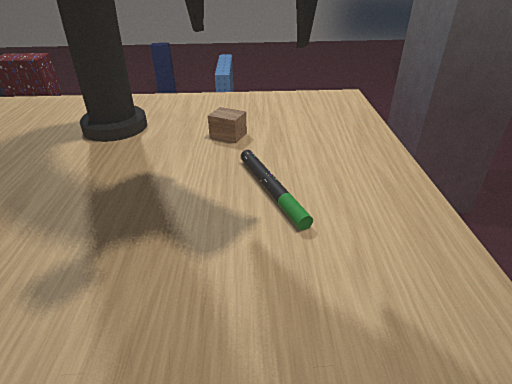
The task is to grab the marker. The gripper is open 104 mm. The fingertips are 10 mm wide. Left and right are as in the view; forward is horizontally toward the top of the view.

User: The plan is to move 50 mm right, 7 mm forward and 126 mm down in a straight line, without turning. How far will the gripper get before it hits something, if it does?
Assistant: All the way
